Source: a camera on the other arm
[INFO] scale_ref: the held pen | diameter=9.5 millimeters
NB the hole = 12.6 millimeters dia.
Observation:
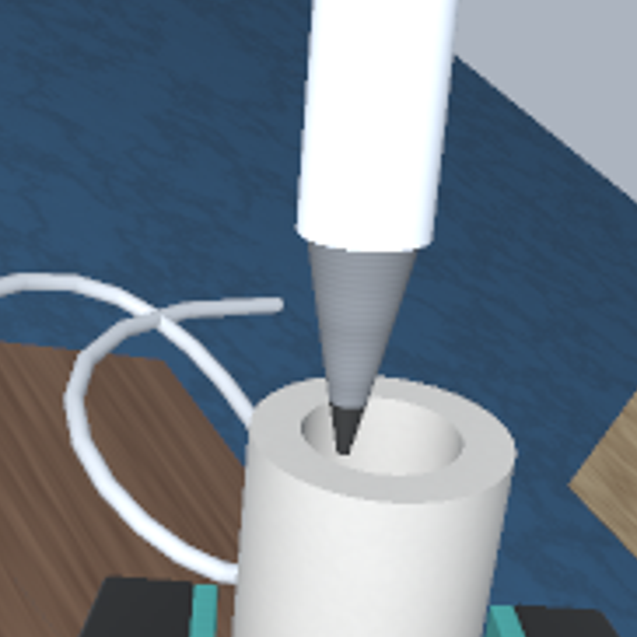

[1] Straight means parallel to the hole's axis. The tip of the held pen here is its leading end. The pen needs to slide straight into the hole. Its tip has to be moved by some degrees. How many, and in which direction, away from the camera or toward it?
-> 5 degrees, away from the camera.

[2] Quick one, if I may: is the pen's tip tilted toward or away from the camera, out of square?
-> Toward

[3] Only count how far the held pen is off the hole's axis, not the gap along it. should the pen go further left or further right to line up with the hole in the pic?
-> further right

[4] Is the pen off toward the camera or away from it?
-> toward
